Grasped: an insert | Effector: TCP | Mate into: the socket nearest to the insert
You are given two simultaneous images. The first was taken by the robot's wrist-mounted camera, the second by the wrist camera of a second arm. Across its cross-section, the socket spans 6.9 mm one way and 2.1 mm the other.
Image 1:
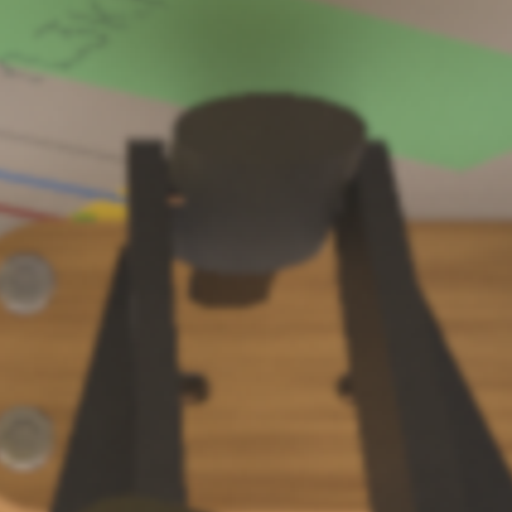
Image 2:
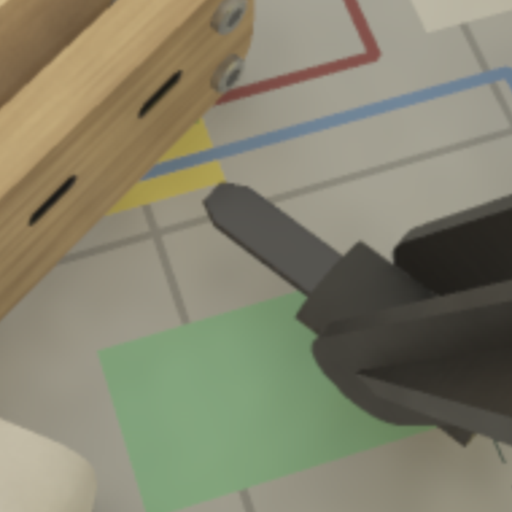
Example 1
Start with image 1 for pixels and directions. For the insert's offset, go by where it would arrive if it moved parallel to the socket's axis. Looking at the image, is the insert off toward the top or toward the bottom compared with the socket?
It's off toward the top of the image.

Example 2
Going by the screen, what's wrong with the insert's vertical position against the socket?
It's high

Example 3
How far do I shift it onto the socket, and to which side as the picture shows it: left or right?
4.2 mm to the left

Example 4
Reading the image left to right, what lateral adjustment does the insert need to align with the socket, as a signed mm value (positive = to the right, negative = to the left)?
-4.2 mm

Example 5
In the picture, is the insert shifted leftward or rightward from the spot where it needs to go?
It's shifted rightward.
